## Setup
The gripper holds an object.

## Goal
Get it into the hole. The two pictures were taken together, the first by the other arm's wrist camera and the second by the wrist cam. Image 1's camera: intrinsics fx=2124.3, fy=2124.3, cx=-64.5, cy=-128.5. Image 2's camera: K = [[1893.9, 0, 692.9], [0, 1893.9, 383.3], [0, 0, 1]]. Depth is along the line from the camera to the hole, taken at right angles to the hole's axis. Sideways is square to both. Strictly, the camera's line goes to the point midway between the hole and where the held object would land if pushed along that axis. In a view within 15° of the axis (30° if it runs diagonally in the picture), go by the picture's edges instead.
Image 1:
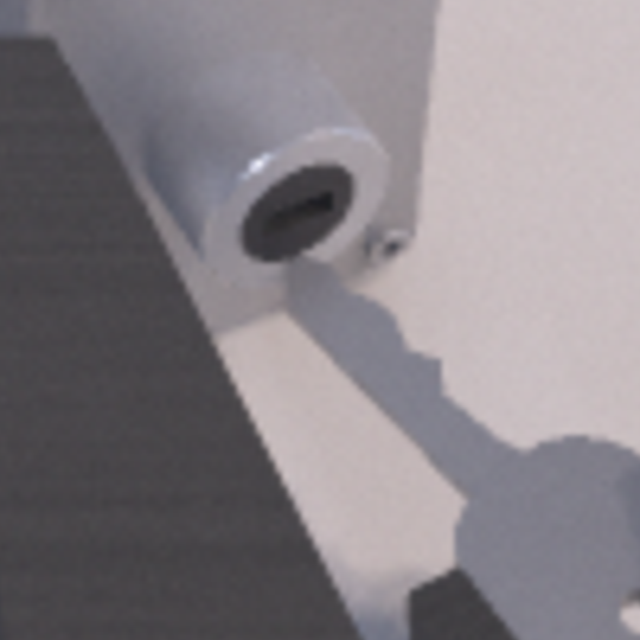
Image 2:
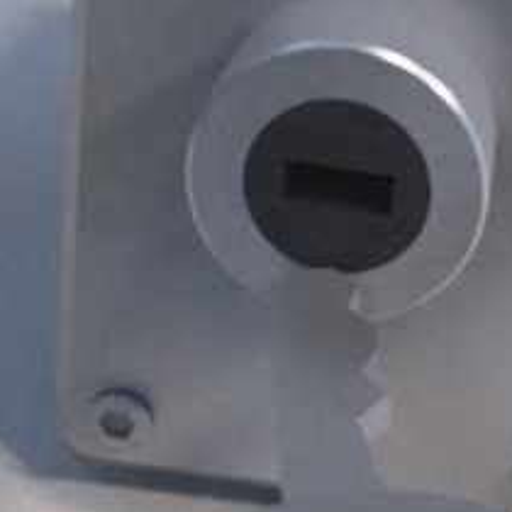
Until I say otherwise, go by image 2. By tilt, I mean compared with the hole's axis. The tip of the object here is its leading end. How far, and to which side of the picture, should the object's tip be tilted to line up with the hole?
11° to the right
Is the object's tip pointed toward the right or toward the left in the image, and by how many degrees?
Toward the left, 11°
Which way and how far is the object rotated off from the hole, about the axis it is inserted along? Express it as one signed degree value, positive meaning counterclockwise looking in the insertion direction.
+9°
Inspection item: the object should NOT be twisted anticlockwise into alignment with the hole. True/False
True
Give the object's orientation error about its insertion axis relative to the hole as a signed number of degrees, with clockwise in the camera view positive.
-9°
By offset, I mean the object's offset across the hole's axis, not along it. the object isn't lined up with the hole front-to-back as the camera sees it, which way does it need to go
forward, toward the camera
